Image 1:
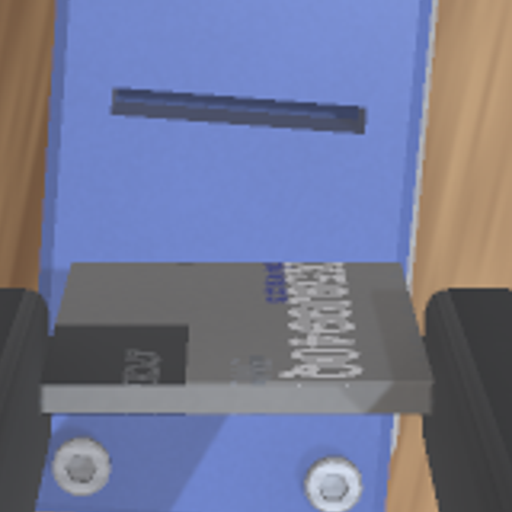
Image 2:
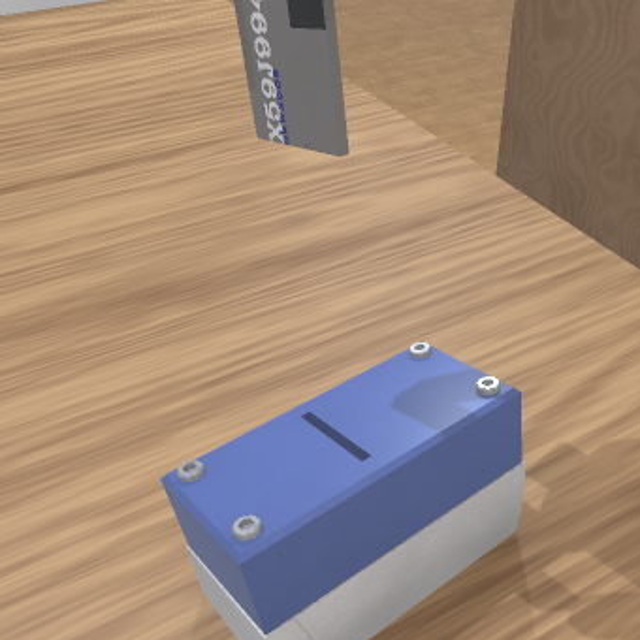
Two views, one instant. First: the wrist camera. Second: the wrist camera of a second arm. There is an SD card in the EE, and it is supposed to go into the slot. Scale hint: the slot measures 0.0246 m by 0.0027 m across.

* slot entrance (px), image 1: (238, 110)
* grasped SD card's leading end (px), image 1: (236, 276)
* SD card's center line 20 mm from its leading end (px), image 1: (236, 347)
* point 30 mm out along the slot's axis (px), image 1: (241, 149)
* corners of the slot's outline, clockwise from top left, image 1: (112, 87), (367, 107), (364, 134), (110, 114)
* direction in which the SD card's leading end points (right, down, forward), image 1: [0.00, -0.26, 0.96]
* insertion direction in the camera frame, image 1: [-0.01, -0.20, 0.98]
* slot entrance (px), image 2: (334, 435)
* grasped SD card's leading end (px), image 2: (300, 146)
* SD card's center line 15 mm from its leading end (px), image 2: (287, 48)
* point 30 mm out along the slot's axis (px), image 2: (308, 316)
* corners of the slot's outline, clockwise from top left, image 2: (300, 416), (309, 411), (371, 455), (361, 461)
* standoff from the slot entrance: 61.2 mm
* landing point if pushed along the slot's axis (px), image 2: (354, 424)
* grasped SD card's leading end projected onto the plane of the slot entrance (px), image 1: (231, 166)
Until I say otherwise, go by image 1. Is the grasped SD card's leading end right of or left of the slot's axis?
left
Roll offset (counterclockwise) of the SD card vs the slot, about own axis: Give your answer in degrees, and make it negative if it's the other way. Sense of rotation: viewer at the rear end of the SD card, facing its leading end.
4
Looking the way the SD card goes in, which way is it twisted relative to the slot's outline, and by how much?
Counterclockwise, 4°
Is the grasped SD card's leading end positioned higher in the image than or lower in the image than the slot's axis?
lower
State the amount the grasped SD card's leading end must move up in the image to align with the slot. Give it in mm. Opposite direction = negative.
5.4
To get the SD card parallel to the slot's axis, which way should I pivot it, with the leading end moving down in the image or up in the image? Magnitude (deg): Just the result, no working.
4 degrees down
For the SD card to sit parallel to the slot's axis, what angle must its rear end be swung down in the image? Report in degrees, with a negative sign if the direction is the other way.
-4
